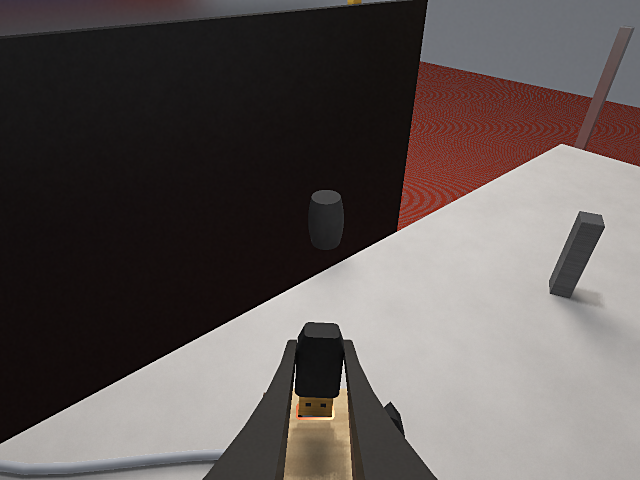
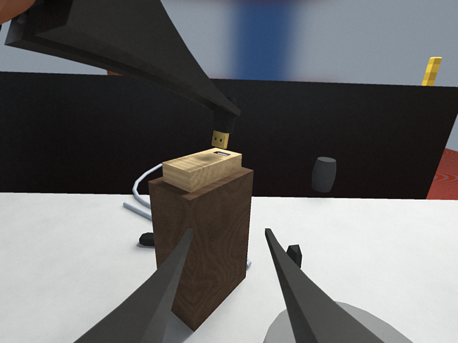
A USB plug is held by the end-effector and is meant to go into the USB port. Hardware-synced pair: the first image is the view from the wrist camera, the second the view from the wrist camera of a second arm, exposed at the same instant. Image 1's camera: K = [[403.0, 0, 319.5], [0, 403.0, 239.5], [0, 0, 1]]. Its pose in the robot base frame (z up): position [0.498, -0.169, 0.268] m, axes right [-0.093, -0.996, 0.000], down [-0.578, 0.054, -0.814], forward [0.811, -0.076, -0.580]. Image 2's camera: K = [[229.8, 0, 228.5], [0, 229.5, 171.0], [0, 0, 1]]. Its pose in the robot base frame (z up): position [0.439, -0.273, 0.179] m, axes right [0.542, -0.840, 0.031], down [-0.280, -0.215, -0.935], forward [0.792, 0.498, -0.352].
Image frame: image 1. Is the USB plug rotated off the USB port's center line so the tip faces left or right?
left
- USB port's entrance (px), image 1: (315, 411)
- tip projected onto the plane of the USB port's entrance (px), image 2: (218, 154)
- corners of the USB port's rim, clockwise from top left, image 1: (298, 404), (331, 404), (332, 417), (297, 417)
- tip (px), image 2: (218, 146)
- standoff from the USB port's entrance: 6 mm
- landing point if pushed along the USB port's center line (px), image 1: (314, 420)
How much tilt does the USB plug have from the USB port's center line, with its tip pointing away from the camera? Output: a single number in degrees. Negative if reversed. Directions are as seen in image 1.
-9
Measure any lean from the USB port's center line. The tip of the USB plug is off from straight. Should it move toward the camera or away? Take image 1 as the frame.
away
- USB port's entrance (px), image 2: (221, 153)
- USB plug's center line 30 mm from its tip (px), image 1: (320, 347)
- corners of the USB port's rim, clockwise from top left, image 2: (213, 152), (217, 151), (230, 154), (226, 155)
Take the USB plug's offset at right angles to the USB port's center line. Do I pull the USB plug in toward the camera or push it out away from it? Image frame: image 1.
Push it out away from the camera, 4 mm.
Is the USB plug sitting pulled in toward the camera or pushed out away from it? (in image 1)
Pulled in toward the camera, 4 mm.
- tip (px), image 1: (314, 411)
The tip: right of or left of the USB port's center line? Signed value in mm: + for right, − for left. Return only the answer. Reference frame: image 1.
0
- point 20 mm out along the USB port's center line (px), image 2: (222, 128)
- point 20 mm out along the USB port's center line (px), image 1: (314, 378)
